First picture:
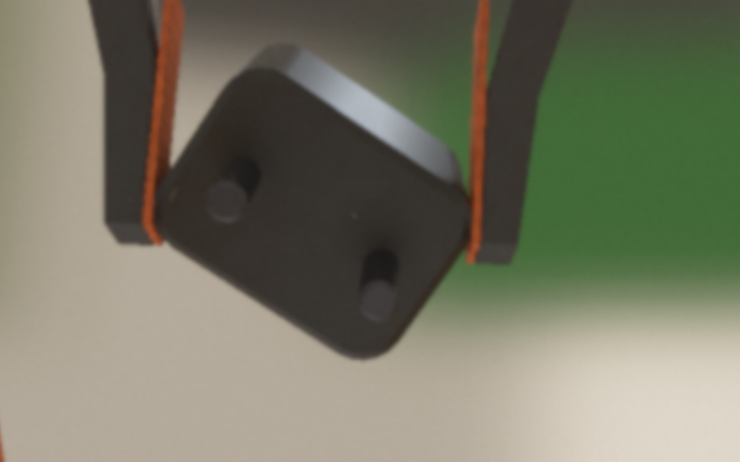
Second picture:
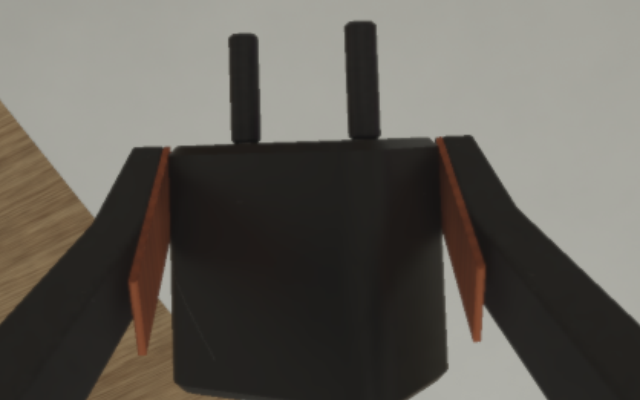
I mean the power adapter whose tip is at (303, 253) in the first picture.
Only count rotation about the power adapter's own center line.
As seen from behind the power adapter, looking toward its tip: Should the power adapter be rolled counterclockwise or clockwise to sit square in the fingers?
Clockwise
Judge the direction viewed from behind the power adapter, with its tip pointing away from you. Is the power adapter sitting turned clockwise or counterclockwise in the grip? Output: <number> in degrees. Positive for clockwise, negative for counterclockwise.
-31
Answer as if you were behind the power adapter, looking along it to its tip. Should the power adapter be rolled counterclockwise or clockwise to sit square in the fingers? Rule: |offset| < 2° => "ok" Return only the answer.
Clockwise
